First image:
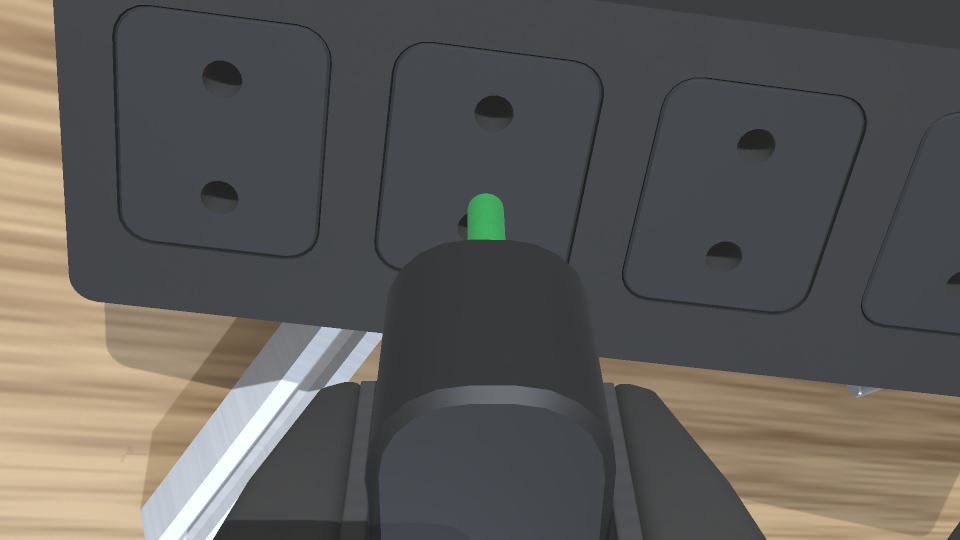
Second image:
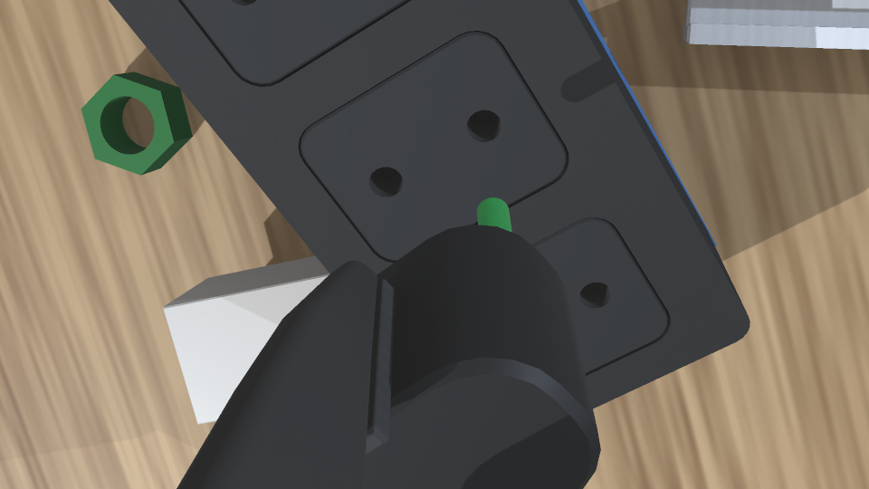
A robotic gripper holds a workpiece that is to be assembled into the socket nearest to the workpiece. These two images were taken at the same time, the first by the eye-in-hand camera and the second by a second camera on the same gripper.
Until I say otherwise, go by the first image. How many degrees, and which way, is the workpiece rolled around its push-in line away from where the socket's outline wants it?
7.1° counterclockwise.

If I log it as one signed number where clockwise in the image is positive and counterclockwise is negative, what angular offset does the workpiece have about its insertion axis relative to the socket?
-7.1°

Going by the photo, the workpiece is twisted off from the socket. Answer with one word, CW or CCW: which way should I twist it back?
CW
